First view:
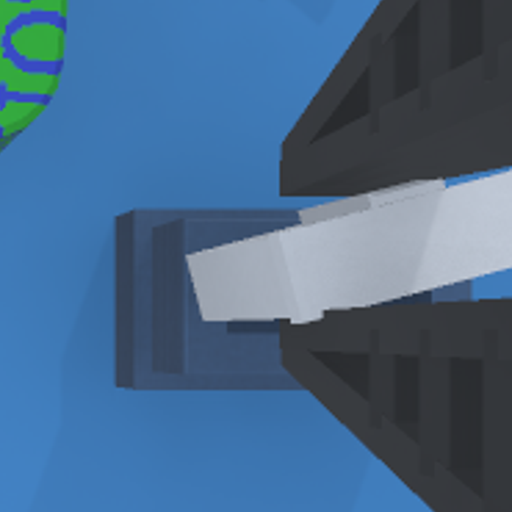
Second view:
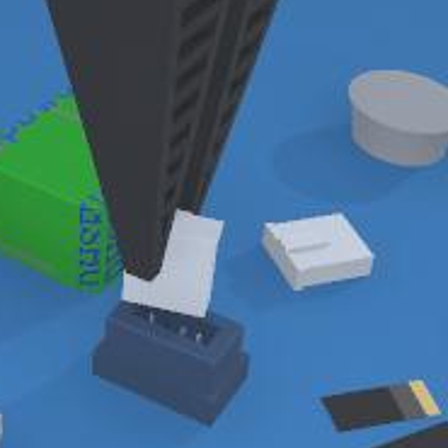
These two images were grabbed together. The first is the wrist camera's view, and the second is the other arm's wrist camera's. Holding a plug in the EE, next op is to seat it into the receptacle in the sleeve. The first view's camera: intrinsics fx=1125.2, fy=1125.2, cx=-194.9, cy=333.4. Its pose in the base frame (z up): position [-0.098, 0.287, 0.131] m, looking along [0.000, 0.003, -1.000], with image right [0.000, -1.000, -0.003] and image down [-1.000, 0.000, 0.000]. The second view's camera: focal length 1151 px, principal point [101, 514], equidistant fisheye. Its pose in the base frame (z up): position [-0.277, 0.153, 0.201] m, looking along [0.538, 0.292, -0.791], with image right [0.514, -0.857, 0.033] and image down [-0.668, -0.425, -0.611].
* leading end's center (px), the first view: [290, 262]
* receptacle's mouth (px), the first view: [329, 296]
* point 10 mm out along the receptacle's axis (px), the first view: [379, 292]
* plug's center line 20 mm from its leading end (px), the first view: [396, 246]
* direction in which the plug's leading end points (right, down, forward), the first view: [0.00, 0.00, 1.00]
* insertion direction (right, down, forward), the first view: [0.00, 0.00, 1.00]
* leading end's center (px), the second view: [166, 300]
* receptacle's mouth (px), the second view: [175, 320]
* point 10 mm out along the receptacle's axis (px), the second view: [179, 288]
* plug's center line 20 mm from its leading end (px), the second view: [172, 234]
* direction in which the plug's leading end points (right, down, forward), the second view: [-0.03, 0.61, 0.79]
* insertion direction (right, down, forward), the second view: [-0.03, 0.61, 0.79]
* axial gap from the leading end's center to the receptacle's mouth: 1.5 mm
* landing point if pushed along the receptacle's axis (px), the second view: [165, 305]
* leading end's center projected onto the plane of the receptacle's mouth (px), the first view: [284, 263]
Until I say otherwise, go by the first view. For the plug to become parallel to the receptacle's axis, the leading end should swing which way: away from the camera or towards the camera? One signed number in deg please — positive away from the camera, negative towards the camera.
0.0
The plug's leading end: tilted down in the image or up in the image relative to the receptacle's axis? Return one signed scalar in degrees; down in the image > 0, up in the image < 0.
0.0
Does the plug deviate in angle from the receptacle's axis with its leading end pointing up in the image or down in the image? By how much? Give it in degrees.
0.0°
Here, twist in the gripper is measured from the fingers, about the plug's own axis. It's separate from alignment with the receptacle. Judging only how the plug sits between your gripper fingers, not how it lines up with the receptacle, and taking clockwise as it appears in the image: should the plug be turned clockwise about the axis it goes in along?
Yes
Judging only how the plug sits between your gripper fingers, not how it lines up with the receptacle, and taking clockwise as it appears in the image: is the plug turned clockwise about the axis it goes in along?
No
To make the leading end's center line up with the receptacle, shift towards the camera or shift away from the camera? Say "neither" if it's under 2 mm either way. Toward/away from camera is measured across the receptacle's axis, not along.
away
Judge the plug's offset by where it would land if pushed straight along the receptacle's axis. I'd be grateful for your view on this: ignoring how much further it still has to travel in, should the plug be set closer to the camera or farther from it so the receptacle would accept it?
farther
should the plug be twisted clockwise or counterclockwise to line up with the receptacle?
clockwise
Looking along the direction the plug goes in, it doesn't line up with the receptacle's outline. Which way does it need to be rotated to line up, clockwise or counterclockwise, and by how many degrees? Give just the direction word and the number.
clockwise 15.0
